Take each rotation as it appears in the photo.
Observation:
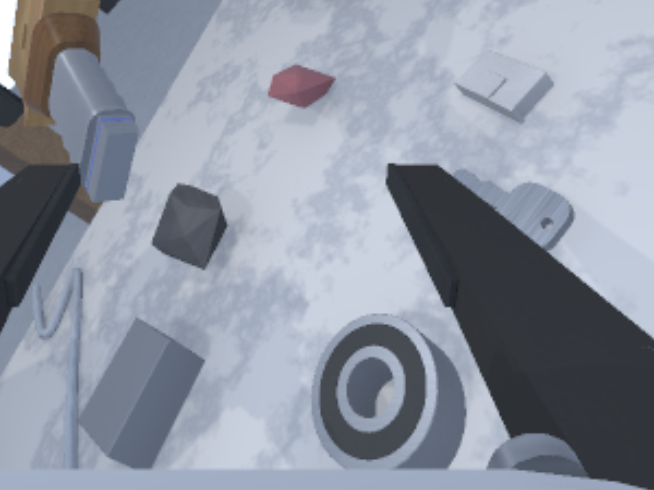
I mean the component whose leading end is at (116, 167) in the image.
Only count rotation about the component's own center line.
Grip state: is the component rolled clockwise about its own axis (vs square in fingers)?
No

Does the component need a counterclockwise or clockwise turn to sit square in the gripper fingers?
Clockwise
